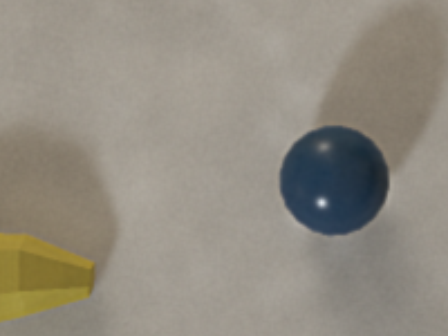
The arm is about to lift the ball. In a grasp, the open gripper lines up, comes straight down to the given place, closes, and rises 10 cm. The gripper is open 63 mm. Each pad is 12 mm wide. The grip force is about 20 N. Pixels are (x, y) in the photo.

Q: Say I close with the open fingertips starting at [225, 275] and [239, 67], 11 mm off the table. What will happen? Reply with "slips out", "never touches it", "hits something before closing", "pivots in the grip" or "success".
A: never touches it
